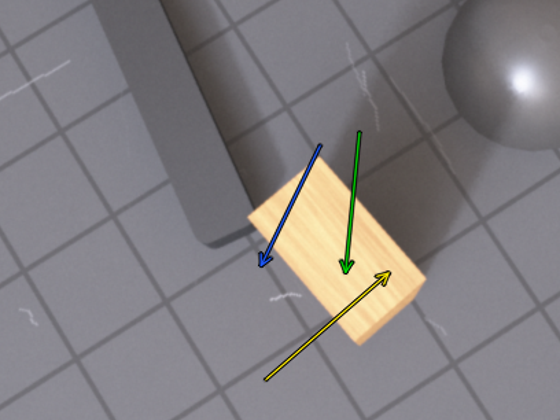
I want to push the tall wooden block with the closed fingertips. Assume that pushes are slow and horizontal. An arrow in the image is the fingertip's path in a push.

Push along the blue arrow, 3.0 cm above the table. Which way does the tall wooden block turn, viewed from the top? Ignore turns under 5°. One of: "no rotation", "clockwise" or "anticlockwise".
anticlockwise
